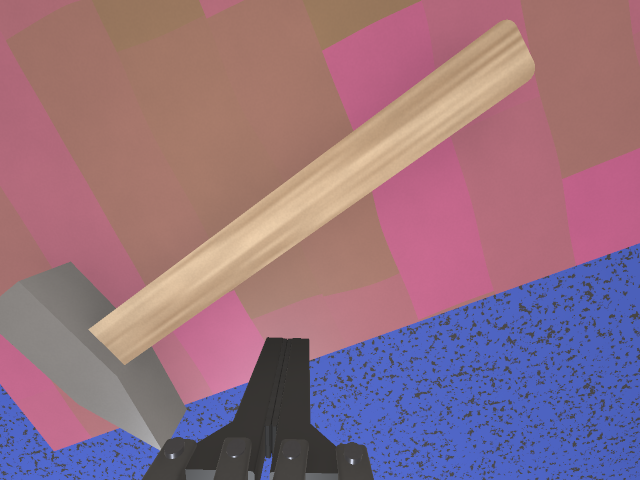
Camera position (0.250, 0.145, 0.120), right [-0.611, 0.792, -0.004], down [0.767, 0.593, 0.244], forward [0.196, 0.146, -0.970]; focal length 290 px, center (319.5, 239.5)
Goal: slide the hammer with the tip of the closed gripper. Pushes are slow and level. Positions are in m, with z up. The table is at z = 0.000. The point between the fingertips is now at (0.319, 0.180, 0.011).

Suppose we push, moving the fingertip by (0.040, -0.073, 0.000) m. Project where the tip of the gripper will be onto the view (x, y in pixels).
(89, 323)

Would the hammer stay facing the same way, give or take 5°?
No.
